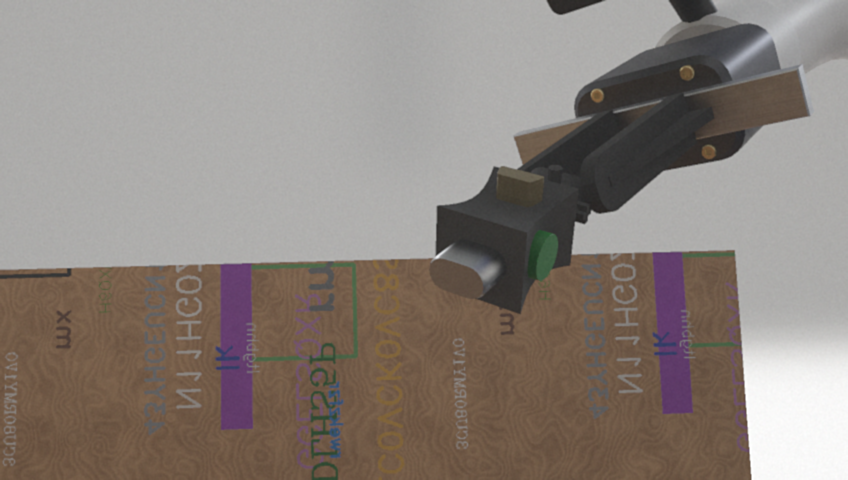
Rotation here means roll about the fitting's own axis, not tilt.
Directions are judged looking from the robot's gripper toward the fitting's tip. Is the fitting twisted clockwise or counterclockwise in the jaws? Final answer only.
counterclockwise
